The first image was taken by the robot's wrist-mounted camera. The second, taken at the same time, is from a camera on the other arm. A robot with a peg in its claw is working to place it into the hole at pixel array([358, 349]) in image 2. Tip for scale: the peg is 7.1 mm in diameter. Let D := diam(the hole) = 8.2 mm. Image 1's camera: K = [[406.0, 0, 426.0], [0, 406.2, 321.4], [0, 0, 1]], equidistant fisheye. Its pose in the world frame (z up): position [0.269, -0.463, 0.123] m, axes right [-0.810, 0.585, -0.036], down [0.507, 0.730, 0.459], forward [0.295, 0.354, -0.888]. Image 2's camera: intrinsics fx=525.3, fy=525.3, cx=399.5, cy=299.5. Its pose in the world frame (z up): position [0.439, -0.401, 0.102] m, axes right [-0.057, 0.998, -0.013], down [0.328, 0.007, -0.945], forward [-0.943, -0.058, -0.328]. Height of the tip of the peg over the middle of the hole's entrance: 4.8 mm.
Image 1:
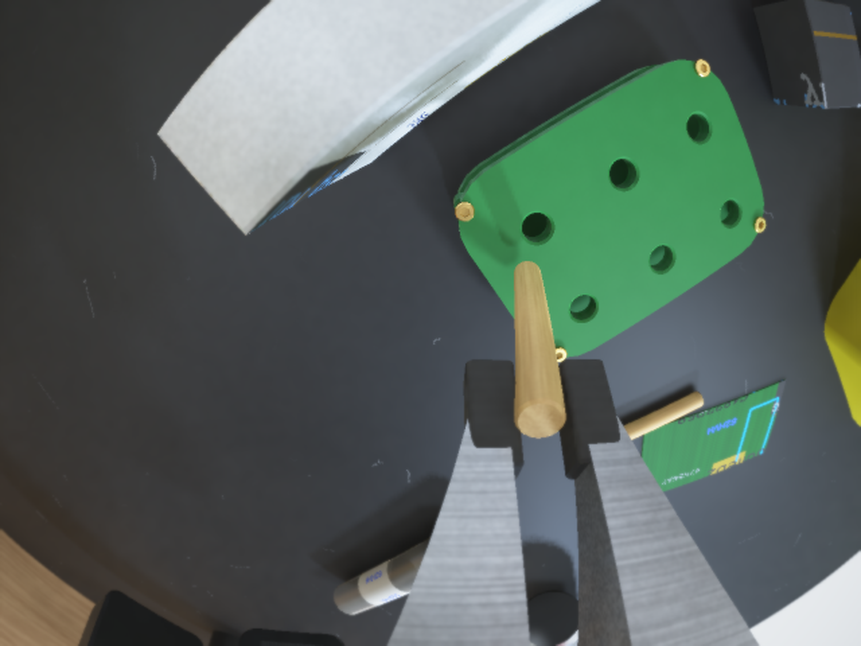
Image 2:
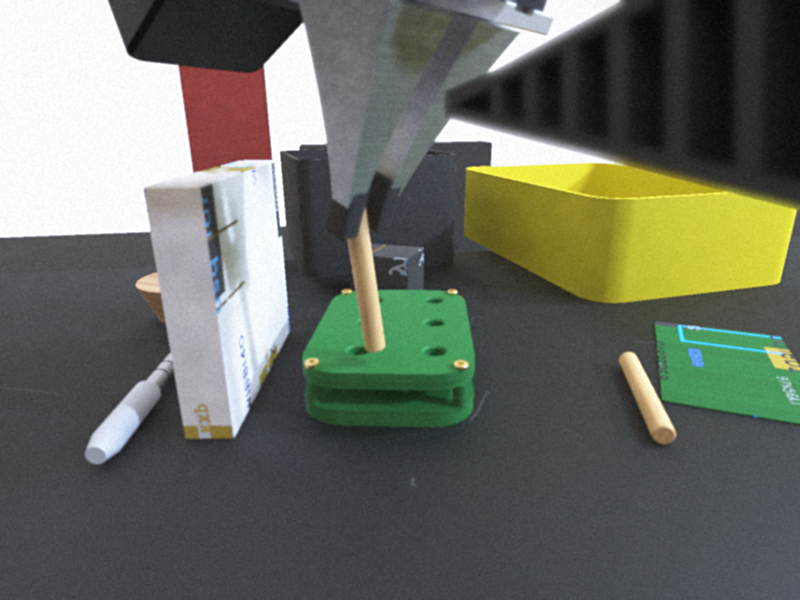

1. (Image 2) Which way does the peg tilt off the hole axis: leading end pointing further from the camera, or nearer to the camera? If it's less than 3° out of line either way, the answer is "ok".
further
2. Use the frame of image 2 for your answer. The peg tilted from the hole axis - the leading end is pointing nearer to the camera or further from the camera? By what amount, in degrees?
further, 6°
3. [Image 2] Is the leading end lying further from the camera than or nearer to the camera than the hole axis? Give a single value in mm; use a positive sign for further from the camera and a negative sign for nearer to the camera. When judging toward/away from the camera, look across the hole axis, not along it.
-10
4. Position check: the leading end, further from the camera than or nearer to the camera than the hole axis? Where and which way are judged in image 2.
nearer
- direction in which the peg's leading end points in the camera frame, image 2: [0.11, 0.89, 0.43]
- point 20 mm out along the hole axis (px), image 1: x=557, y=251
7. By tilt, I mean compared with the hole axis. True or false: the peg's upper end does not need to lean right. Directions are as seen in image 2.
false
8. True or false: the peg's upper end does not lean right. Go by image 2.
true
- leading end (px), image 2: x=375, y=347
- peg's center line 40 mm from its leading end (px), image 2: x=358, y=240
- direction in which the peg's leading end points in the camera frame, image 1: [0.19, -0.45, 0.87]
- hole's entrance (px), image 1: x=537, y=228
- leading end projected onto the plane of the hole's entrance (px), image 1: x=523, y=267
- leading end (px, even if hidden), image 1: x=527, y=273
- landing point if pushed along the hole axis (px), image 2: x=375, y=360
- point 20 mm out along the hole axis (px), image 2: x=356, y=298
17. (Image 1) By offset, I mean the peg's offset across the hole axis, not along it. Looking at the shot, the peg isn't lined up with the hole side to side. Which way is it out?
Left
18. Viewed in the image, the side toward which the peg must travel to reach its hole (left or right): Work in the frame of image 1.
Right
